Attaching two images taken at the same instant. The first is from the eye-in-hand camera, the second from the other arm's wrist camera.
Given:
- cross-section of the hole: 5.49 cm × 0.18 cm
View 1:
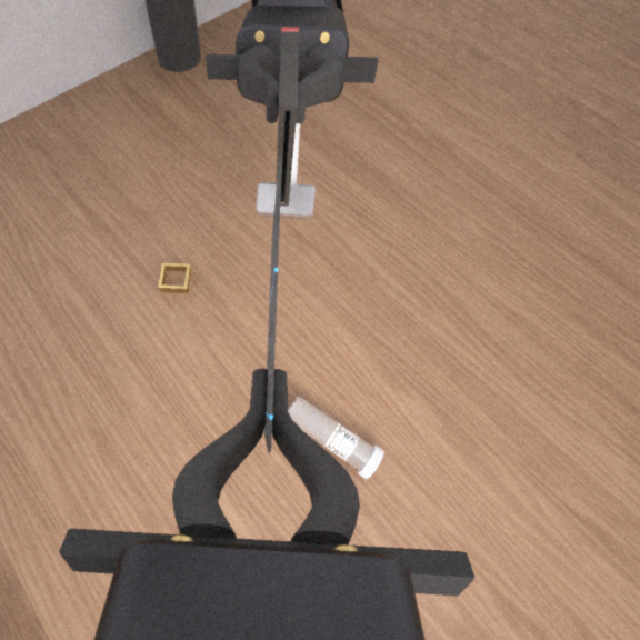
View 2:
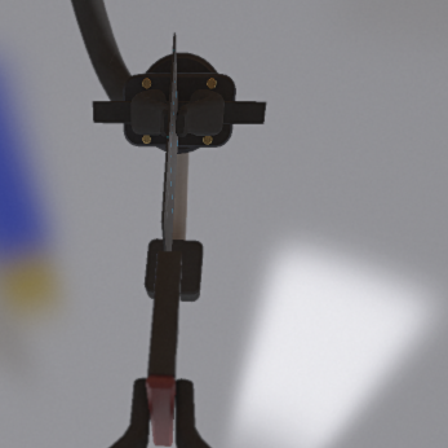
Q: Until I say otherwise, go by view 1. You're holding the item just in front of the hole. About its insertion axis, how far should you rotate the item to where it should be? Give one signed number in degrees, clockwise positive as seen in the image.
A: -2°

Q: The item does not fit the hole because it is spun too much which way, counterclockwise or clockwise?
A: clockwise

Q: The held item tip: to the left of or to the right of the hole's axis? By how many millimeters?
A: left, 2.9 mm

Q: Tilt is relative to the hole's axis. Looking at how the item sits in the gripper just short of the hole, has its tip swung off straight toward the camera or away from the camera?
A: Its tip has swung 7° toward the camera.

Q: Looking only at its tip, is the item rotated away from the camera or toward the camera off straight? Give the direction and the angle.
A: Toward the camera, 7°

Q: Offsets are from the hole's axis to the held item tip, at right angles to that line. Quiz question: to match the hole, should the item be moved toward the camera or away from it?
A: Away from it

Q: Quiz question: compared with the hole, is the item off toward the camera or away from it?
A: Toward it

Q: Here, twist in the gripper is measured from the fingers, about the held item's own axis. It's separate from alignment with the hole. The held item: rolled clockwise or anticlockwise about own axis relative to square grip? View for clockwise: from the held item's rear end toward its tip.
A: clockwise
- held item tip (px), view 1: [276, 200]
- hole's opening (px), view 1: [284, 164]
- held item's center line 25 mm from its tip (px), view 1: [273, 266]
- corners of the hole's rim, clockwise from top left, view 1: [285, 112], [290, 112], [284, 202], [280, 202]
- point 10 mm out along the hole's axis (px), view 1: [284, 184]
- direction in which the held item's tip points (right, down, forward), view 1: [0.04, -0.99, 0.15]
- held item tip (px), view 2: [165, 261]
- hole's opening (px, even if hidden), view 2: [169, 307]
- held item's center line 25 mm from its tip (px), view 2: [169, 206]
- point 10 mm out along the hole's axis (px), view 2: [171, 281]
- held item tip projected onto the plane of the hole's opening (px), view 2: [160, 330]
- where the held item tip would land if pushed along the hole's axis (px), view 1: [278, 134]
